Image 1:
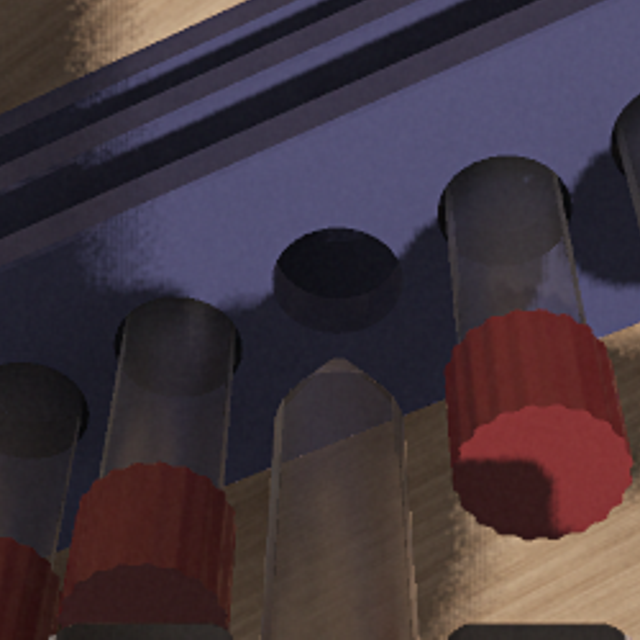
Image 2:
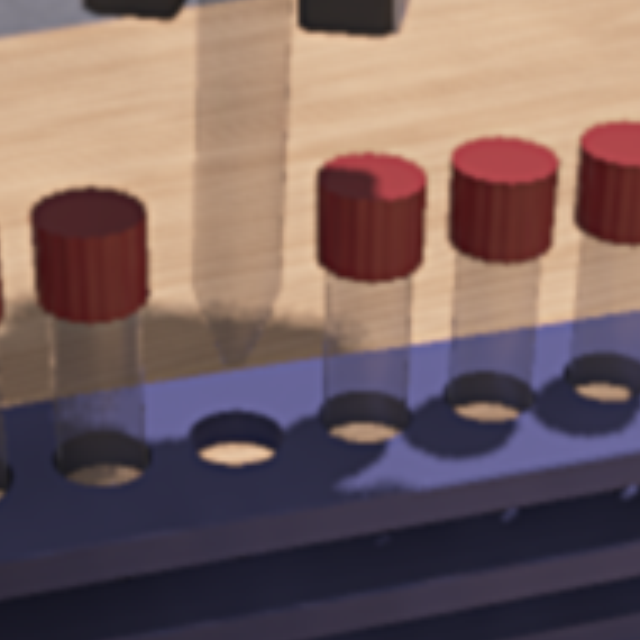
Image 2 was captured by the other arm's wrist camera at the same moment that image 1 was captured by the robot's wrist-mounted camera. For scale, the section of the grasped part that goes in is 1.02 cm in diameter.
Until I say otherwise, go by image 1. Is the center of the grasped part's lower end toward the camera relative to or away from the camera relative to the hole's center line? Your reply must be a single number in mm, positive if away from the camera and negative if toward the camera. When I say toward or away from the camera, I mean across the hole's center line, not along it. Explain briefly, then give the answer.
Image 1: tip at [338, 371], hole at [337, 281]
Image 2: tip at [234, 363], hole at [236, 435]
Let g be the gap along the axis, d the offset away from image 1's camera, and s the offset to the right in image 1
s ≈ 0.1 mm
In image 1 it looks 7.4 mm out along the axis: 0.61 g + 0.8 d = 7.4
In image 2 it looks 8.3 mm out along the axis: 0.84 g - 0.53 d - 0.11 s = 8.3
Solving: g = 10.6 mm, d = 1.2 mm
Answer: 1.2
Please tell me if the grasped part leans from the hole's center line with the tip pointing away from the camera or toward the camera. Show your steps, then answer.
If it were straight, the grasped part would be seen about 40° from end-on
It's seen about 29° from end-on
Its rear end leans 40 - 29 = 11° toward the camera, so its tip points away from the camera
Answer: Away
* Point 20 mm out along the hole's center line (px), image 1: [337, 439]
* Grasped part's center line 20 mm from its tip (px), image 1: [339, 508]
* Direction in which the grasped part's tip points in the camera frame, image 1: [0.00, -0.30, 0.95]
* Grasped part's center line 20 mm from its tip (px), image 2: [239, 194]
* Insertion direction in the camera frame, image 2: [-0.03, 0.83, 0.56]
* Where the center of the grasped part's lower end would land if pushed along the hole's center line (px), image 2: [235, 441]
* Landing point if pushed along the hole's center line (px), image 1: [338, 292]
